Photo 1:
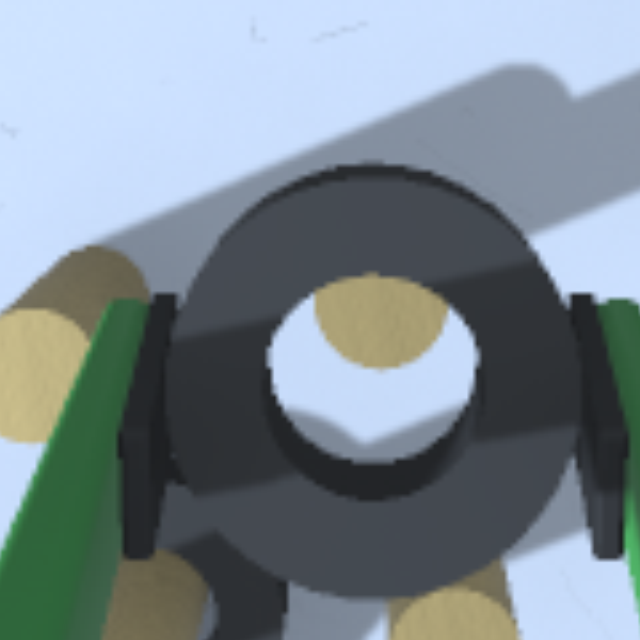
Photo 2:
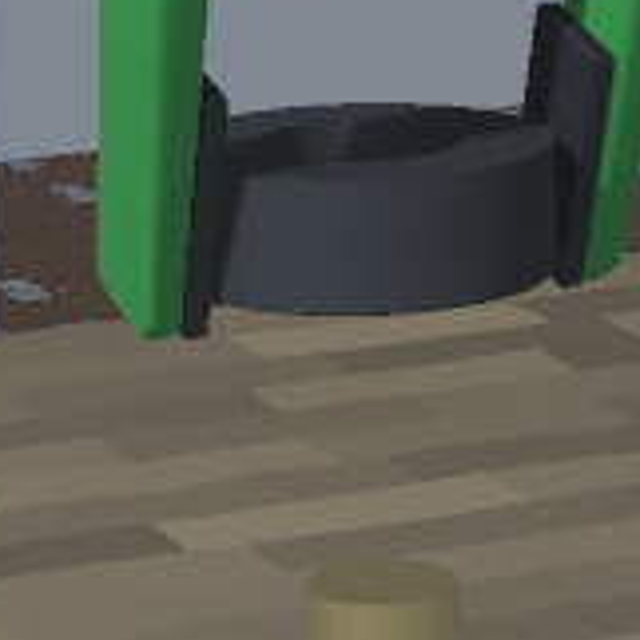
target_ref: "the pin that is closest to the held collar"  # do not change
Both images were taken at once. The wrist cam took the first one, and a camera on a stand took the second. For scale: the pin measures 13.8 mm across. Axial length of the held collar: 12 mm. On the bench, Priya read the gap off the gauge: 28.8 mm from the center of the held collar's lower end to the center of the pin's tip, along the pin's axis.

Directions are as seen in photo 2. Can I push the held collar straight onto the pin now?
Yes. It's lined up and straight, so push it straight on.
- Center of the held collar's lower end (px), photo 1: [373, 357]
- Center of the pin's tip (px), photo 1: [381, 302]
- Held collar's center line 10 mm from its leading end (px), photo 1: [373, 383]
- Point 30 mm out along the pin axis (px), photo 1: [383, 364]
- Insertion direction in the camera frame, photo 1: [0.00, 0.04, 1.00]
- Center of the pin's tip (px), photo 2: [382, 581]
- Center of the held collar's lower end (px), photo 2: [363, 270]
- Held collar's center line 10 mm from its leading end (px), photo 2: [360, 159]
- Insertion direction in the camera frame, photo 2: [0.02, 0.95, 0.32]
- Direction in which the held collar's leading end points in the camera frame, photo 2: [0.02, 0.95, 0.32]
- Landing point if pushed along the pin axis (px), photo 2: [371, 582]
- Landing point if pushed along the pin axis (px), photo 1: [373, 298]

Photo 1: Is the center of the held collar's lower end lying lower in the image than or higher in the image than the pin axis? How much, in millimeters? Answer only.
0.4 mm higher
